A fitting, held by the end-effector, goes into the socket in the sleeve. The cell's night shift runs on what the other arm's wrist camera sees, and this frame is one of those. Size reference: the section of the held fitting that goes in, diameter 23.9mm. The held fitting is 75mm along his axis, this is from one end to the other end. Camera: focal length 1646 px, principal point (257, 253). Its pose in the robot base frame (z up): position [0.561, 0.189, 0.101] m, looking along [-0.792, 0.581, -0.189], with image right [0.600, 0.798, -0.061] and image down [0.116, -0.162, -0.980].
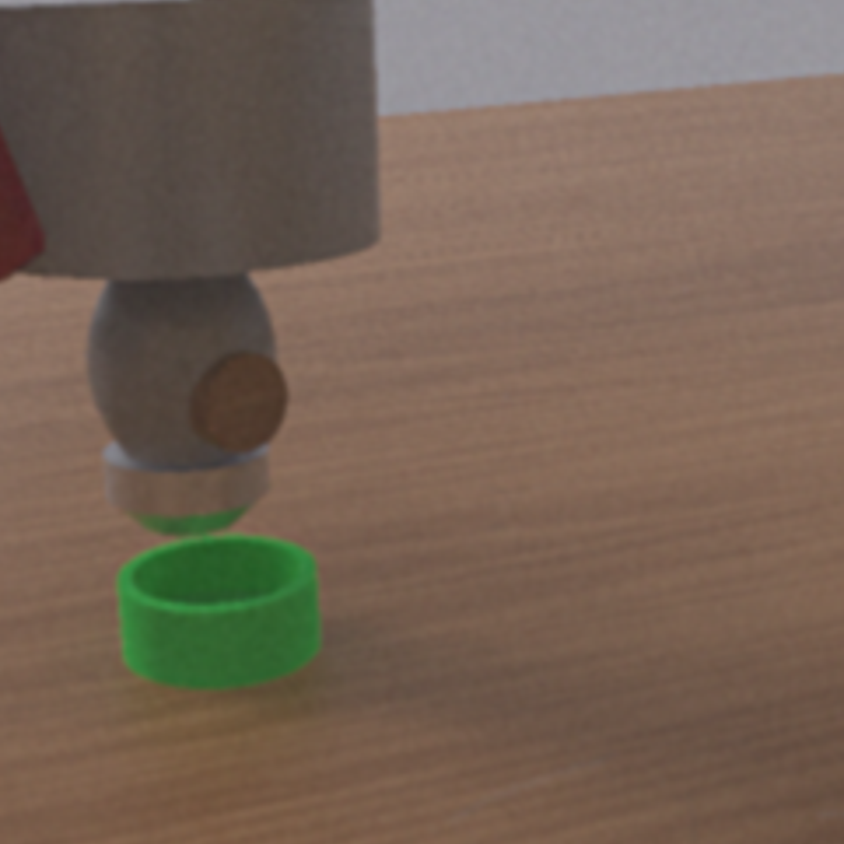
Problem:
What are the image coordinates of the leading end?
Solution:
(189, 521)
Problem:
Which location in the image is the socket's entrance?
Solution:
(217, 570)
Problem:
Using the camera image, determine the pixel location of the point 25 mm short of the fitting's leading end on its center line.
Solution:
(181, 353)
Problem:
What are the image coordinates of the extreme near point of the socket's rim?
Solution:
(220, 604)
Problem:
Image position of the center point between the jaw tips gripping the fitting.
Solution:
(188, 219)
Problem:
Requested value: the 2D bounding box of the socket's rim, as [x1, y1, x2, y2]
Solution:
[131, 539, 303, 605]
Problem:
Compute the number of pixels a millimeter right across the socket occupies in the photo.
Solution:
7.0
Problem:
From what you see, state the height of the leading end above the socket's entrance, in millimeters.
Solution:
6.5
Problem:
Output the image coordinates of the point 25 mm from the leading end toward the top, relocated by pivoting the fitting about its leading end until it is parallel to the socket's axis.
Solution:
(177, 354)
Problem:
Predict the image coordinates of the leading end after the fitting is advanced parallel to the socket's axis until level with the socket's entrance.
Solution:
(192, 563)
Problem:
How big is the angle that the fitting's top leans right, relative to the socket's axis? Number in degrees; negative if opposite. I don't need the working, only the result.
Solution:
1
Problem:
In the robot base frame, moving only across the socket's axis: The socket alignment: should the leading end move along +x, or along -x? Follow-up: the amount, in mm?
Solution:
4.8 mm +x
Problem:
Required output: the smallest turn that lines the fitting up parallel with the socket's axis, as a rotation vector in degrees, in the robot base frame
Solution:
[2, 1, 0]
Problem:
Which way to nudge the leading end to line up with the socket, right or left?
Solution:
right
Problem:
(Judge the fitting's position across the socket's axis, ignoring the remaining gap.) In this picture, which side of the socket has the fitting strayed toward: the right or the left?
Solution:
It has strayed toward the left.
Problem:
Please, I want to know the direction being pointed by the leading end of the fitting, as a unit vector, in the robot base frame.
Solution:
[0.01, -0.04, -1.00]
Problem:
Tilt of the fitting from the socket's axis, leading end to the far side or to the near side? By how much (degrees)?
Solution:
2 deg to the near side
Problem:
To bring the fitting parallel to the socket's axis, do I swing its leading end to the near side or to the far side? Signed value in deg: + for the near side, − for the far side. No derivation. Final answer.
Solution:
-2
